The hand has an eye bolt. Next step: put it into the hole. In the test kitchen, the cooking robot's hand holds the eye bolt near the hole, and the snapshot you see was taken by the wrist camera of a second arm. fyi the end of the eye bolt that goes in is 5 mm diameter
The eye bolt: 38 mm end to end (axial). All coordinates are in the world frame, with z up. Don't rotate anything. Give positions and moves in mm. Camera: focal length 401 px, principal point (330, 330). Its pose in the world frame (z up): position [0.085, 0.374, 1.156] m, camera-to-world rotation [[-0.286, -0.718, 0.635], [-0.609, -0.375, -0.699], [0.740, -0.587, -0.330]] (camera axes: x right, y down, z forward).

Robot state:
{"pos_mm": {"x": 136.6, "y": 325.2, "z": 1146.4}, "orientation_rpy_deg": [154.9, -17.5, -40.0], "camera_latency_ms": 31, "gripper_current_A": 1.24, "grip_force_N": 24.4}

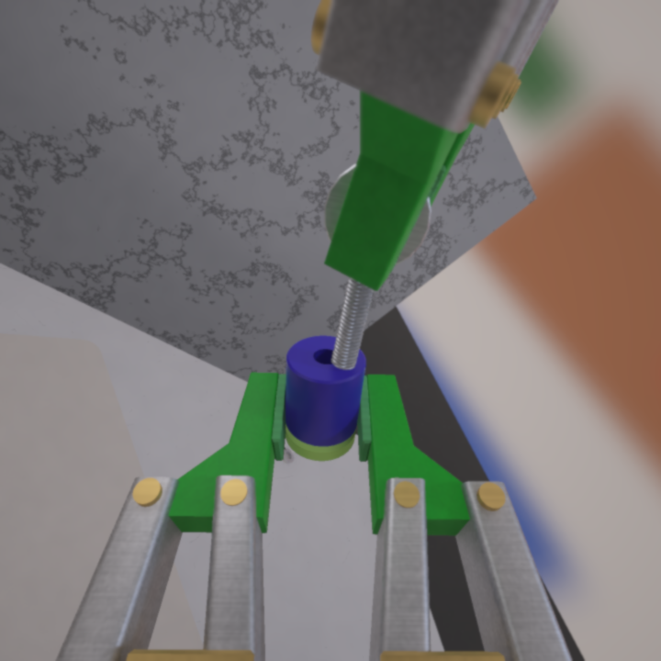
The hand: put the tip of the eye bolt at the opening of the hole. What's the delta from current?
{"x": 3.3, "y": 1.0, "z": -2.5}
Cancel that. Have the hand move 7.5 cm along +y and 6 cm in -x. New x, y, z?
{"x": 76.6, "y": 400.2, "z": 1146.4}
